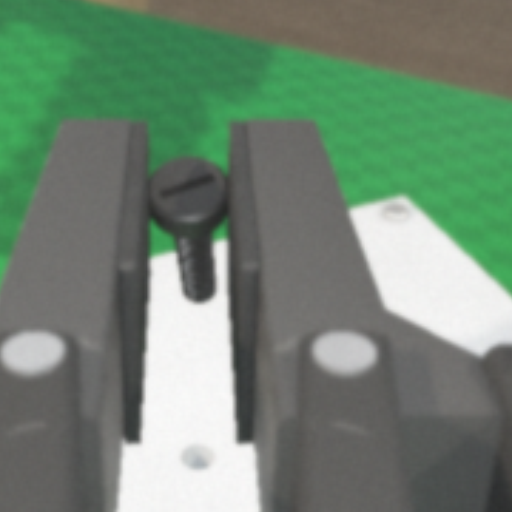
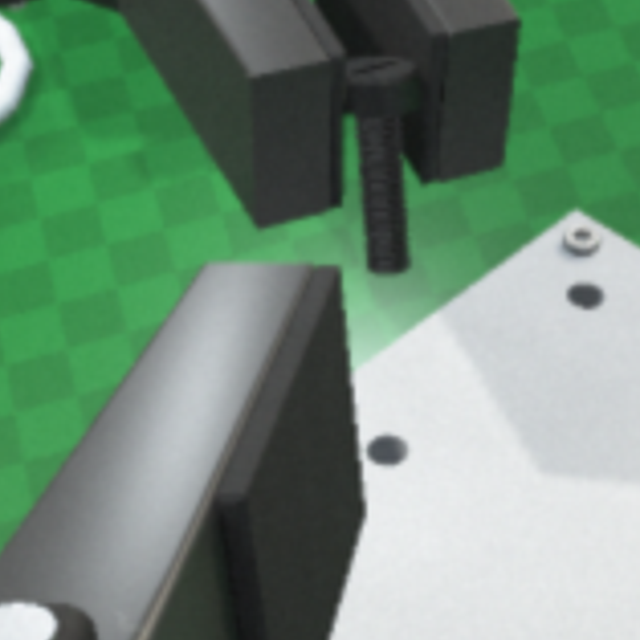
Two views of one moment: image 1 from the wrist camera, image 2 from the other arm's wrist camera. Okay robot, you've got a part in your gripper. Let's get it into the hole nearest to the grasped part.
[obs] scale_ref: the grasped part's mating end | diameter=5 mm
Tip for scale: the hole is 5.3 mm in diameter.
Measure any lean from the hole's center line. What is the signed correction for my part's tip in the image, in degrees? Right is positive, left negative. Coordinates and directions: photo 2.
-4°
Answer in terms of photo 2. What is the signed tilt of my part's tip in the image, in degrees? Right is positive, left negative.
4°
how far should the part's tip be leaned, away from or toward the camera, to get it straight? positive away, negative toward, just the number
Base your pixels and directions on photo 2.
+20°
